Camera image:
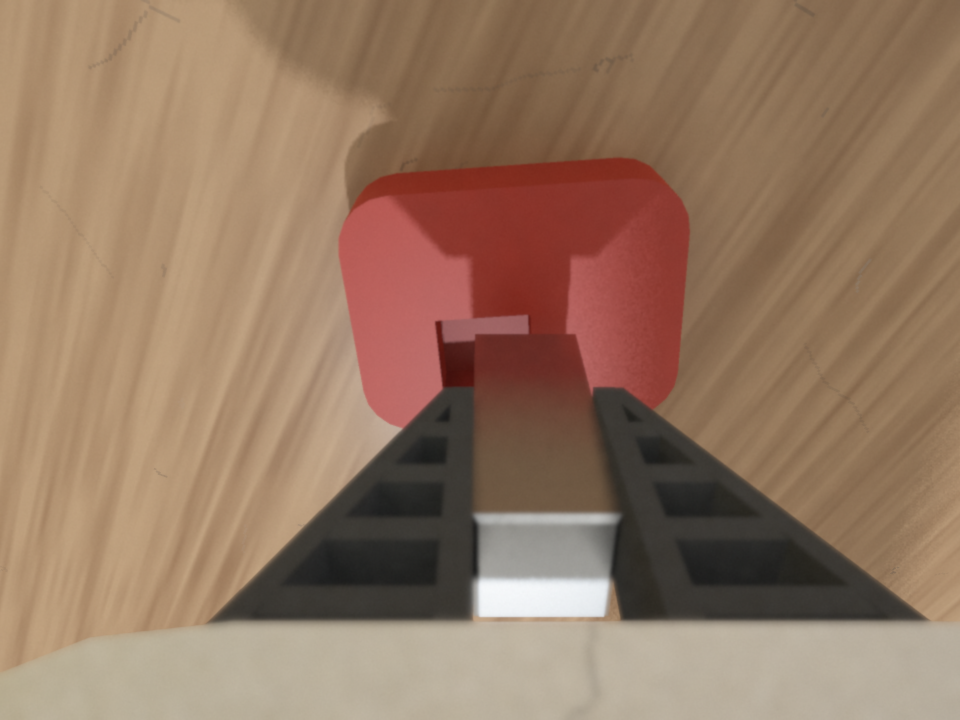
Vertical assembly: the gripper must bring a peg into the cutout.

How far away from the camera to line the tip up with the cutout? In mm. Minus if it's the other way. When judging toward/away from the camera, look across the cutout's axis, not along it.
2
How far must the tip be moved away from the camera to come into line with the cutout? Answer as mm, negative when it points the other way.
2
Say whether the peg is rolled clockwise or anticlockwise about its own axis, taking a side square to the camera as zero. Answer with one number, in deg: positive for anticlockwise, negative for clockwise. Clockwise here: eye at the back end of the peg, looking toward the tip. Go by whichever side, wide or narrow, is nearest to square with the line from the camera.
-7
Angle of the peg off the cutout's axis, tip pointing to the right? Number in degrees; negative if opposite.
0
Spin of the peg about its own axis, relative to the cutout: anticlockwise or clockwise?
clockwise
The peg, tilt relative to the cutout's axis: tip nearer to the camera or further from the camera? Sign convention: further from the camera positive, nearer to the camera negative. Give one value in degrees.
0
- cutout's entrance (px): (485, 359)
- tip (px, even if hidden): (523, 374)
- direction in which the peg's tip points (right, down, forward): [0.00, -0.50, 0.87]
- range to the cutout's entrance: 13.6 cm
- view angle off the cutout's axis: 30°
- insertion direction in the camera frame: [0.00, -0.49, 0.87]
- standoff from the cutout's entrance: 10 mm
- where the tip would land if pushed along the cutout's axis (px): (520, 348)
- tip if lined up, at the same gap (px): (486, 386)
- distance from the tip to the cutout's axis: 7 mm
